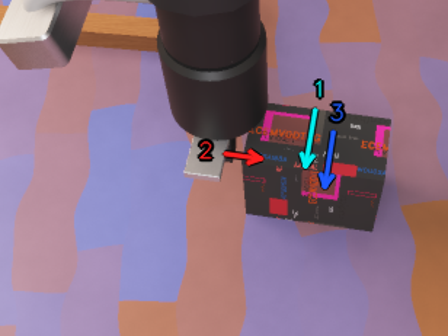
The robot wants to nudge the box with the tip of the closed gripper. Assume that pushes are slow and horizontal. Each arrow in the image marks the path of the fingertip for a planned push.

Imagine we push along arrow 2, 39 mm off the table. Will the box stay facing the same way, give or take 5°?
Yes.
